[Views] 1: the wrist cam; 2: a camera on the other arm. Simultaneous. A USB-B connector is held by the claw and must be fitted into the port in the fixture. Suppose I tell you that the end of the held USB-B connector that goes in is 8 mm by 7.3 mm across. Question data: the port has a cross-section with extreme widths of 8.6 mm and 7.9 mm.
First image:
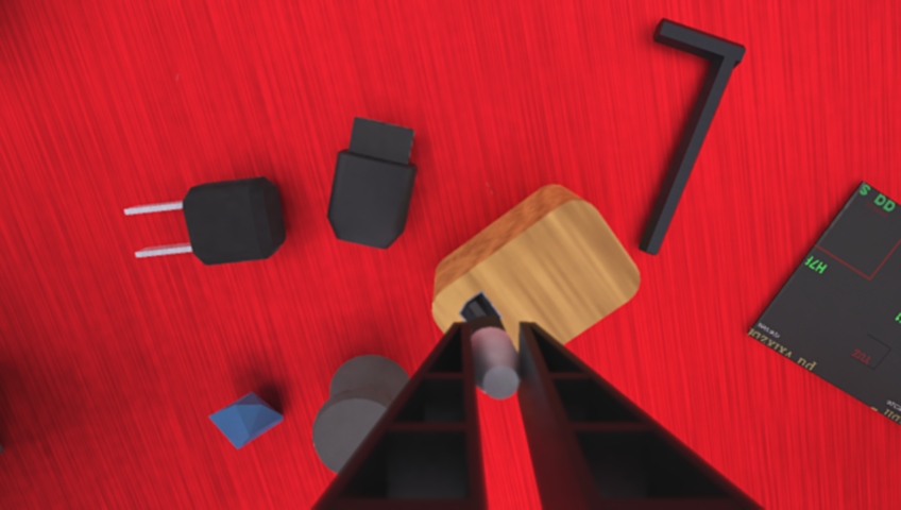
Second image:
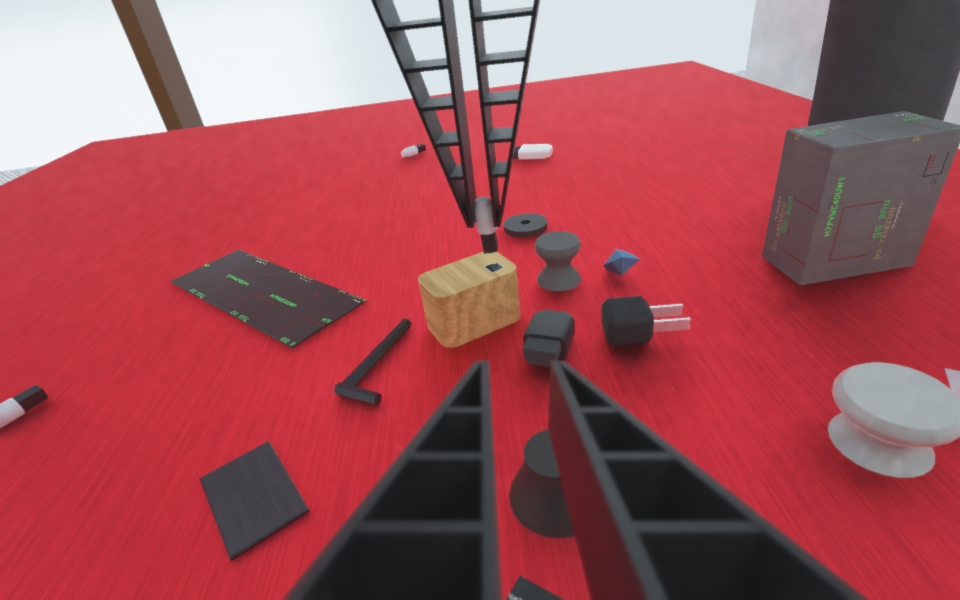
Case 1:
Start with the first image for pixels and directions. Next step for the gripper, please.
Tilt the USB-B connector's back end 3 deg left, pivoting on its tip. Twist it 37 deg counterclockwise, as seen from its back end. Move the USB-B connector 1 mm left and 1 mm to the near side. Then push it straight in.

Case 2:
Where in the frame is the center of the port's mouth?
[479, 313]

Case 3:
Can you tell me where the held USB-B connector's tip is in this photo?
[483, 331]

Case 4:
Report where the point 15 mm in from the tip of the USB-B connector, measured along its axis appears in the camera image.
[491, 353]

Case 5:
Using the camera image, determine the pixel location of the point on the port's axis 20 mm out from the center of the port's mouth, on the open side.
[483, 343]

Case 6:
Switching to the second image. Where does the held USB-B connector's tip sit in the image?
[491, 249]

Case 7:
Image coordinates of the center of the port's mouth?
[494, 267]

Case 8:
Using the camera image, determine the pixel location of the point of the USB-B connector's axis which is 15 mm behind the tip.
[486, 225]

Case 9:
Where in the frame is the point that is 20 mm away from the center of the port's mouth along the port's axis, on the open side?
[490, 234]

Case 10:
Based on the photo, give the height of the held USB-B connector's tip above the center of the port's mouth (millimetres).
10

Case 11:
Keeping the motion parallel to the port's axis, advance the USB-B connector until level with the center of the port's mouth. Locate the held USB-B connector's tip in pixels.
[493, 266]

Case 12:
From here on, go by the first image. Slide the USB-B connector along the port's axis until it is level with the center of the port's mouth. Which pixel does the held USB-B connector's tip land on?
[481, 316]

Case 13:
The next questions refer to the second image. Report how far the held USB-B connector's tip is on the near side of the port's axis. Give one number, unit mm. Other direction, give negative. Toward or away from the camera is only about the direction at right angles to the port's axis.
-1

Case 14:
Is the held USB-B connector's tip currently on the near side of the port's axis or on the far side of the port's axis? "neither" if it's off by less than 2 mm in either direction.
neither

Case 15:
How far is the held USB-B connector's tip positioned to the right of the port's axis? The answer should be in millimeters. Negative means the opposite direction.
-1
